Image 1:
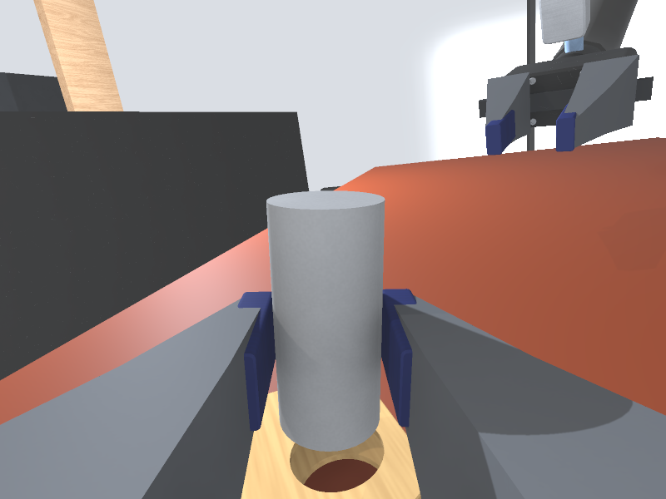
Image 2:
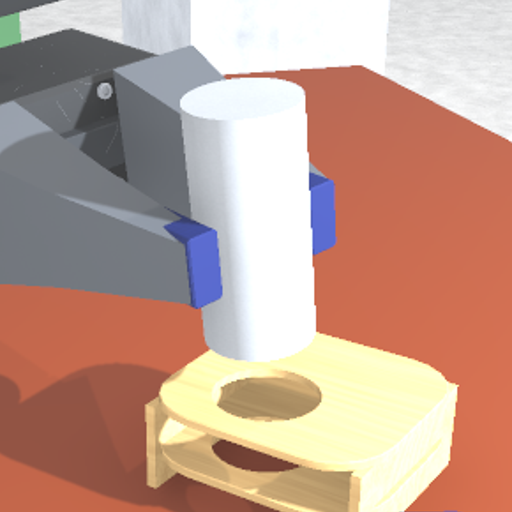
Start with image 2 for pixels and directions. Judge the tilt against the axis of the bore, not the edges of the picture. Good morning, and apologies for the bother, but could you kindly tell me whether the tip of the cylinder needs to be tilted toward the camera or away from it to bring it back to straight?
Toward

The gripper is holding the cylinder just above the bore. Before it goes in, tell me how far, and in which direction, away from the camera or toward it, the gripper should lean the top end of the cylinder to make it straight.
5 degrees, away from the camera

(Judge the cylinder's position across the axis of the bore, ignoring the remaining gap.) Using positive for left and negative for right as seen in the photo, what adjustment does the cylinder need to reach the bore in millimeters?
-2.4 mm

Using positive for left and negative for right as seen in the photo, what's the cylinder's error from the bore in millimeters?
+2.4 mm

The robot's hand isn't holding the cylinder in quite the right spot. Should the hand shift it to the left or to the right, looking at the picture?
It should shift it to the right.

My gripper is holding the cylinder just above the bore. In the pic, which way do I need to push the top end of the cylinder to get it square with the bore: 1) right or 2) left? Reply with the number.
1

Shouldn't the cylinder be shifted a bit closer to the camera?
Yes

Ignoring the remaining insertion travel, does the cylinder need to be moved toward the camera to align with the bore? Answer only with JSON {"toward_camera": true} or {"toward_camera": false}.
{"toward_camera": true}

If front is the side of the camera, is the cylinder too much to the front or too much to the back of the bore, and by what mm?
Too much to the back, 2.6 mm.
